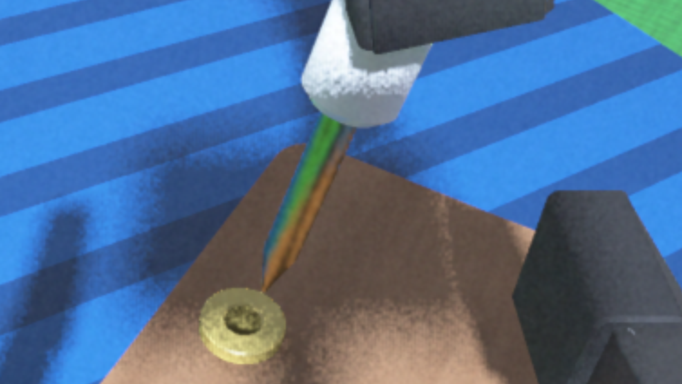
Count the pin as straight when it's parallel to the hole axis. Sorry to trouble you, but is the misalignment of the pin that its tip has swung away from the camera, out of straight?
No
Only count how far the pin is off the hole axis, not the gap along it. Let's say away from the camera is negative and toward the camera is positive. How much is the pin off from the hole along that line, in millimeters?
+1.7 mm
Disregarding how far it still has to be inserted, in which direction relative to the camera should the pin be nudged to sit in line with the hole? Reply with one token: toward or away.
away
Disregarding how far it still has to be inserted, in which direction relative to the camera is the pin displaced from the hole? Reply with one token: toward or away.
toward
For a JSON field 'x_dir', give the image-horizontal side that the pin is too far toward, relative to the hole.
right
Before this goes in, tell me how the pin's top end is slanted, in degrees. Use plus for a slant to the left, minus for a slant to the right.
-9.8°
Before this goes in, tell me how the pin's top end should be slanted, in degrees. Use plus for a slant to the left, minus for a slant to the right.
+9.8°
